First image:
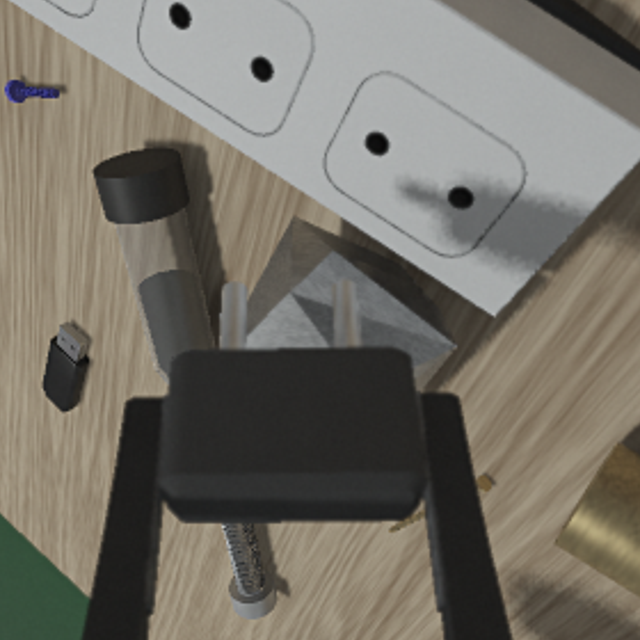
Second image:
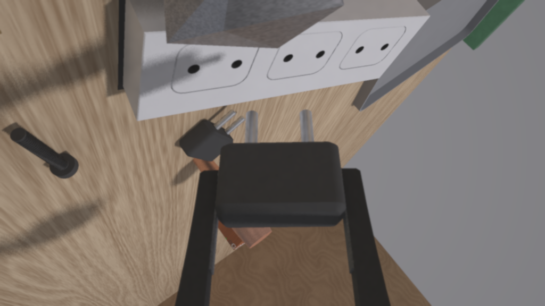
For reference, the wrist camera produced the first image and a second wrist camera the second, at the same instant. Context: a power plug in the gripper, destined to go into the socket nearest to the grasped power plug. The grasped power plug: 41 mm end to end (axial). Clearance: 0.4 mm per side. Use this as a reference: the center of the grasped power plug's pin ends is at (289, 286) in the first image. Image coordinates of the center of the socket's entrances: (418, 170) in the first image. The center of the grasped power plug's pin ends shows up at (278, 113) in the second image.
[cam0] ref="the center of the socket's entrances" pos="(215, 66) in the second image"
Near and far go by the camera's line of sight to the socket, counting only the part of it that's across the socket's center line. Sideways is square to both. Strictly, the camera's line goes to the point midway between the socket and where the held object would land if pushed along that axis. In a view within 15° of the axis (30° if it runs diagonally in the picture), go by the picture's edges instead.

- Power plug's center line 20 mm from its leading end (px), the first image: (291, 383)
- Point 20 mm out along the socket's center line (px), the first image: (382, 224)
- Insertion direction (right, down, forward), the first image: [0.44, -0.62, 0.64]
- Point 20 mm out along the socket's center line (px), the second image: (236, 104)
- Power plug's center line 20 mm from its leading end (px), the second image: (279, 159)
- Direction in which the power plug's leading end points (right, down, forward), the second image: [0.00, -0.82, 0.57]
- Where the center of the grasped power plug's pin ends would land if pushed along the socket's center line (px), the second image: (239, 44)
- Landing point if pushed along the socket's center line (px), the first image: (362, 191)
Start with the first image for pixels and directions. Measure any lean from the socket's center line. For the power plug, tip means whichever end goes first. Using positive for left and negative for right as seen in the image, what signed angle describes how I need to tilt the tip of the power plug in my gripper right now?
-28°
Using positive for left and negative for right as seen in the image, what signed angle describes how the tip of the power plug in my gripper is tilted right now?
28°
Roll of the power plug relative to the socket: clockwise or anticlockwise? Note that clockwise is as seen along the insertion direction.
Anticlockwise
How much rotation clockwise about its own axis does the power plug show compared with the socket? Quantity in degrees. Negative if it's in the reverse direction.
-21
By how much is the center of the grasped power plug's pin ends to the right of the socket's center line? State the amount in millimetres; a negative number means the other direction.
-6.6
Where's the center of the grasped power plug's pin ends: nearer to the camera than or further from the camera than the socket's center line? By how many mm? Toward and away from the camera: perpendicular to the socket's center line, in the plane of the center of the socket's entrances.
Further, 11.5 mm
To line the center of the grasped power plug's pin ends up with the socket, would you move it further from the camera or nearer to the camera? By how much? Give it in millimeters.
Nearer, 11.5 mm
